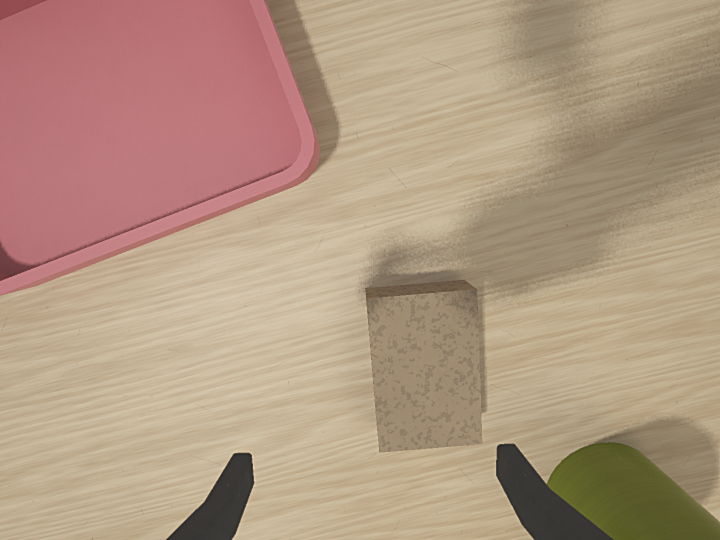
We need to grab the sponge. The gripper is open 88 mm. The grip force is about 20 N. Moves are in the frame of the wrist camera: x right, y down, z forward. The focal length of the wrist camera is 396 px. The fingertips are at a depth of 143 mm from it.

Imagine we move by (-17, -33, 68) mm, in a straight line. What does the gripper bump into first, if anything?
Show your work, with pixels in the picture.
Path of the gripper's tip: (374, 465) to (337, 340)
Height above the table: 131 mm to 57 mm
Nothing is in the way.
Answer: Nothing

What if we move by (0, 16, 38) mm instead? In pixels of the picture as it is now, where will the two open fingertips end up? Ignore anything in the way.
(275, 462) and (467, 455)

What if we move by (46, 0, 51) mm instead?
(374, 416) and (553, 410)

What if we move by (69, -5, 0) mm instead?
(444, 454) and (686, 446)

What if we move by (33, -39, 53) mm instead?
(347, 337) and (525, 331)

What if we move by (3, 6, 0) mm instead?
(261, 486) and (504, 477)

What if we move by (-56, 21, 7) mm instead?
(111, 515) and (343, 507)

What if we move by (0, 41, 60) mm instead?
(284, 491) and (456, 485)
